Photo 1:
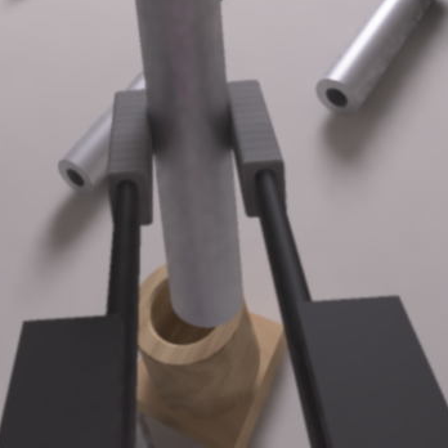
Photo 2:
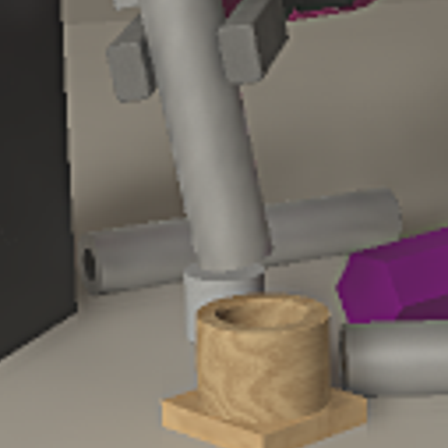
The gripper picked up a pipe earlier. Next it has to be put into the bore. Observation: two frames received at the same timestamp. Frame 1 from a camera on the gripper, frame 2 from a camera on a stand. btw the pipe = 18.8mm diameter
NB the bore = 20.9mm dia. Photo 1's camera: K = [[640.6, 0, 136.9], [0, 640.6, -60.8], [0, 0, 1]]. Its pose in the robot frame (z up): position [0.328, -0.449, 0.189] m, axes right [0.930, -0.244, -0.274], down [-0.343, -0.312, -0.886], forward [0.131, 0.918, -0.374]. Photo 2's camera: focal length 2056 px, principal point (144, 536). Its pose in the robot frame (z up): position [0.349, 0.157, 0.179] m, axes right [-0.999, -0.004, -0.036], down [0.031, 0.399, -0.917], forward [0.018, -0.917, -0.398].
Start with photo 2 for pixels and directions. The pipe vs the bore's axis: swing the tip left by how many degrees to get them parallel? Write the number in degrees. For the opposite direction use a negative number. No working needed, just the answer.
10.6
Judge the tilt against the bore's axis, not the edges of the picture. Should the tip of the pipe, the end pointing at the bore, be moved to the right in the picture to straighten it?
No
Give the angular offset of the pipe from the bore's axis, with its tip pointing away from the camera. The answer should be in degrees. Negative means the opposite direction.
3.8
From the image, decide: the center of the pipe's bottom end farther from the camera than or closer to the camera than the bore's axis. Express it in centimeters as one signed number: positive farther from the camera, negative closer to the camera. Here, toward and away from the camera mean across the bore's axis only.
0.88
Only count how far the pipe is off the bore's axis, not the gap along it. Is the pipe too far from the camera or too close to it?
Too far from the camera, by 8.8 mm.
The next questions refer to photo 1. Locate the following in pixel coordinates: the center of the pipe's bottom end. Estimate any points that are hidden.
(206, 295)
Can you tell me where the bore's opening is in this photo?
(185, 306)
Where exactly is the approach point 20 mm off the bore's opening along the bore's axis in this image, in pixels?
(166, 255)
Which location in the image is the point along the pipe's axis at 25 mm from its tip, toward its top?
(198, 215)
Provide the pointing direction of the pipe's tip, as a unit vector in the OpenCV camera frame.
[0.11, 0.95, 0.29]
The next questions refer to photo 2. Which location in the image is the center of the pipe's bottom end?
(235, 256)
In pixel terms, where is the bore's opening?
(262, 312)
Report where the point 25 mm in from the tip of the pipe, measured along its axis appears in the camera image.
(214, 157)
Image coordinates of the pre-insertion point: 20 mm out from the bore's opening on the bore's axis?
(261, 231)
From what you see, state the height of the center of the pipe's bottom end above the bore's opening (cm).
1.16
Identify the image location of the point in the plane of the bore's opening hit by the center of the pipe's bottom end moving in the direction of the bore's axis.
(236, 302)
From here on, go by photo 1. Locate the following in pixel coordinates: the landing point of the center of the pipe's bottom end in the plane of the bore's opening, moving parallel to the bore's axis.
(217, 325)
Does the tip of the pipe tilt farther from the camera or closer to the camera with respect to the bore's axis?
Closer
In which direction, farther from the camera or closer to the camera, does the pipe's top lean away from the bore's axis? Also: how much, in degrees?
3.7° farther
